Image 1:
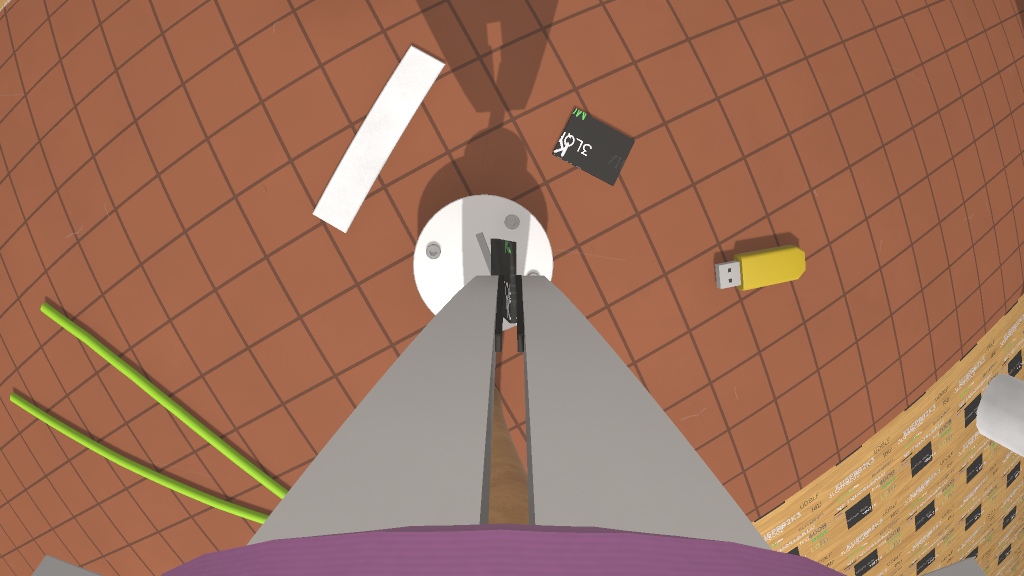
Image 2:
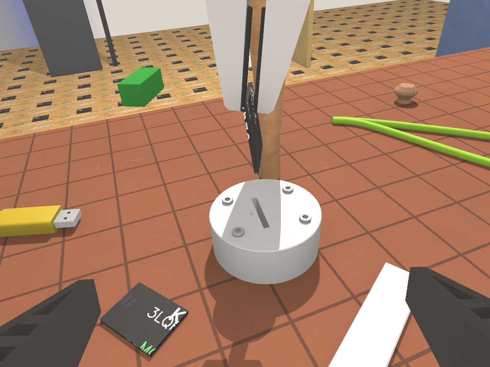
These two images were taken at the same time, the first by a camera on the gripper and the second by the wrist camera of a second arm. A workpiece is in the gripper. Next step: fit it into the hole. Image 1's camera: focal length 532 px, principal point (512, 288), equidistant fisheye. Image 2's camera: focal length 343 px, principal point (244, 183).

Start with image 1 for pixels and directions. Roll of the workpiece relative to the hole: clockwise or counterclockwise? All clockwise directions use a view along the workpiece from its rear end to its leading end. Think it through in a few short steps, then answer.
Across its leading end, its midline runs from (493, 238) to (494, 306)
Matched to the hole, that would run from (481, 240) to (505, 303)
So it's rolled about 20° clockwise
Answer: Clockwise
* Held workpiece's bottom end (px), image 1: (493, 272)
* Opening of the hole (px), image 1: (489, 261)
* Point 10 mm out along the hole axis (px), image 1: (490, 264)
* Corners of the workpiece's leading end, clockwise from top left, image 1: (490, 238), (496, 238), (497, 306), (491, 306)
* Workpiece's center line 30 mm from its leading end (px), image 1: (511, 282)
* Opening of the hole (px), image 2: (259, 212)
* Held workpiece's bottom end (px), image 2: (258, 158)
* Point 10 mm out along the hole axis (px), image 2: (259, 196)
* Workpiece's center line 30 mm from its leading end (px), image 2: (248, 97)
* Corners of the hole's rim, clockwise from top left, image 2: (251, 198), (256, 197), (269, 227), (263, 228)
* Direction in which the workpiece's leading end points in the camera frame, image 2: [0.17, 0.79, 0.59]
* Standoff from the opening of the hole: 32.5 mm
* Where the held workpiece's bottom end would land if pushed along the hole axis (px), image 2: (260, 212)
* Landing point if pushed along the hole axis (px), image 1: (488, 261)
